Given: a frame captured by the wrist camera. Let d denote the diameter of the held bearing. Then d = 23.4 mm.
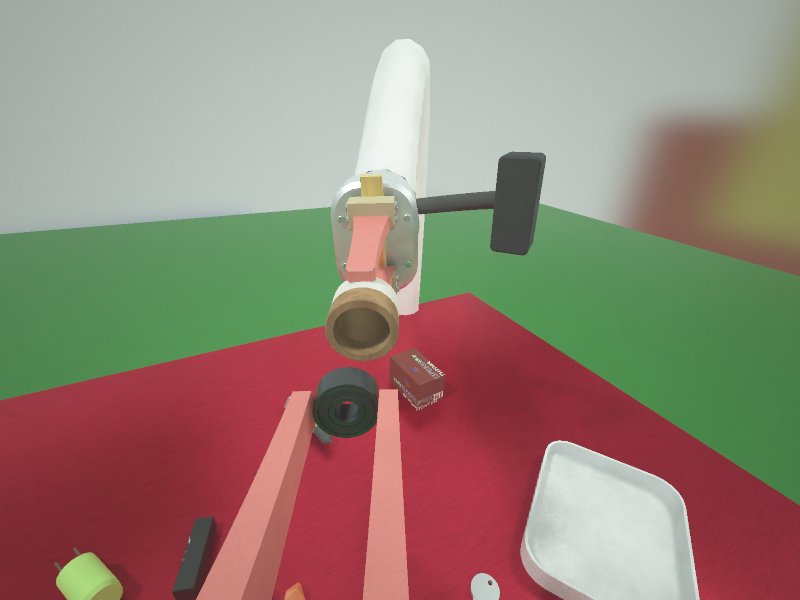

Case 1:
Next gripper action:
Swing the held bearing's back end 4° to the left and 7° away from the viewer, pivoting on its leading end. Move the held bearing 1.2 mm to the right and 9.0 mm toward the viewer. Then slide it straight in.
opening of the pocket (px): [361, 332]
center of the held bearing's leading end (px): [347, 394]
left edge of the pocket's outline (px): [333, 327]
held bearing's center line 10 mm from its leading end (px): [346, 411]
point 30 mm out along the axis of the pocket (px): [353, 378]
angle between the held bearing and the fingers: 8°
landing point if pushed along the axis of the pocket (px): [356, 348]
